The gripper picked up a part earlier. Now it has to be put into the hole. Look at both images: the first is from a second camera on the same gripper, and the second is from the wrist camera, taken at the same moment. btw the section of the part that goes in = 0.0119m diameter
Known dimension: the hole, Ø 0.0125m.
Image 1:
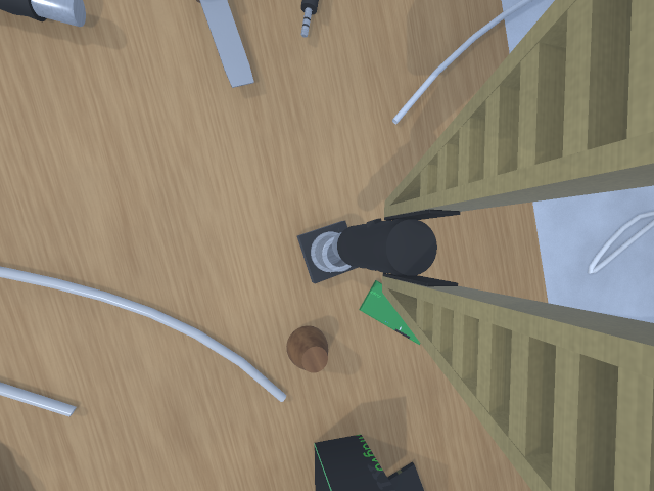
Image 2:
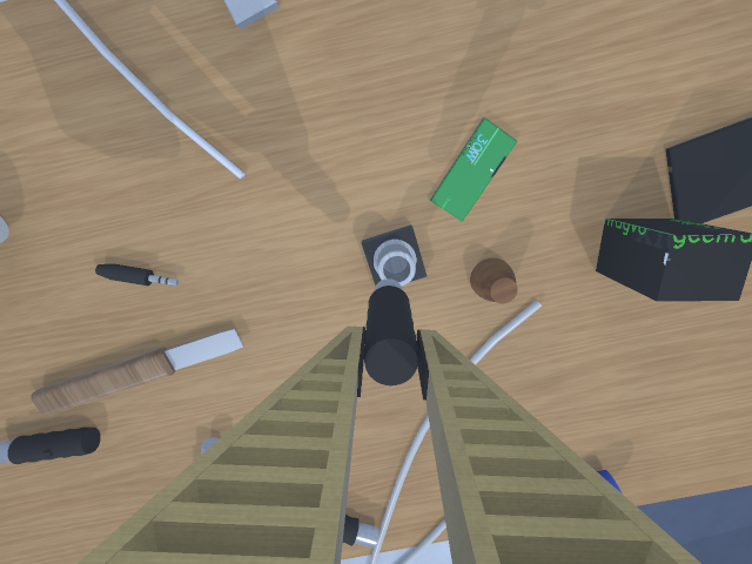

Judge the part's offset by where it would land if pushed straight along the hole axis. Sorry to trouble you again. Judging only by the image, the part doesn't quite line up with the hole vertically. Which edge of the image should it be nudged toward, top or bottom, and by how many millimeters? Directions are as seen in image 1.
Bottom, 4.0 mm
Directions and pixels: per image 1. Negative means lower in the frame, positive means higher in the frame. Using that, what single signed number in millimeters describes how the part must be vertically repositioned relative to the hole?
-4.0 mm
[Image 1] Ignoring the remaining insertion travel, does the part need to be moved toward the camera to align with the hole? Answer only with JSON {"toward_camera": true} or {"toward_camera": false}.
{"toward_camera": false}
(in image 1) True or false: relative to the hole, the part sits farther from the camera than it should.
False
